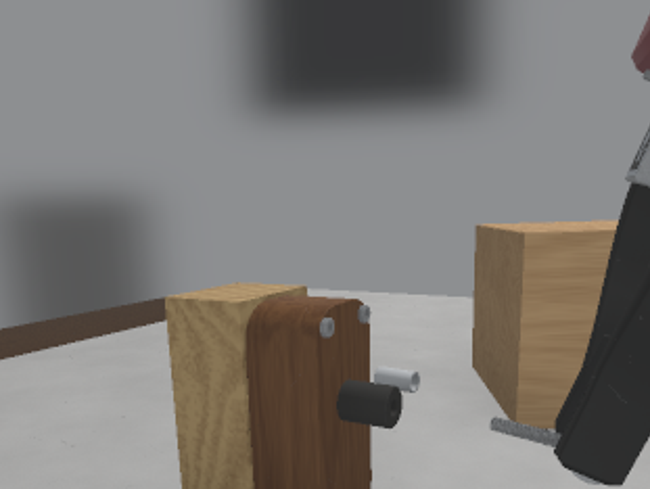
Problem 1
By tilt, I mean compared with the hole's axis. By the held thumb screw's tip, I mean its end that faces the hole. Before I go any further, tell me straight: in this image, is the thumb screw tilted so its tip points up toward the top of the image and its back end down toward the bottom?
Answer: Yes
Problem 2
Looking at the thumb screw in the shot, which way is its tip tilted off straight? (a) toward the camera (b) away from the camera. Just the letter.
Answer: b
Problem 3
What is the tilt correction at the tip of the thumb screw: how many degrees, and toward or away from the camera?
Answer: 15° toward the camera
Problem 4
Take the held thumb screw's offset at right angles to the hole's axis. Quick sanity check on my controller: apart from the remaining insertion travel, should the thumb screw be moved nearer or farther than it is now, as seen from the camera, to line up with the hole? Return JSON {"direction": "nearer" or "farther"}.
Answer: {"direction": "nearer"}
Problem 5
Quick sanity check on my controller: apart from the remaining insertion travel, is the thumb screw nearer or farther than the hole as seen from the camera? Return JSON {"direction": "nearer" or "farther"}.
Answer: {"direction": "farther"}
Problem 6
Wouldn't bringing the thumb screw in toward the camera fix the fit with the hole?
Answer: Yes
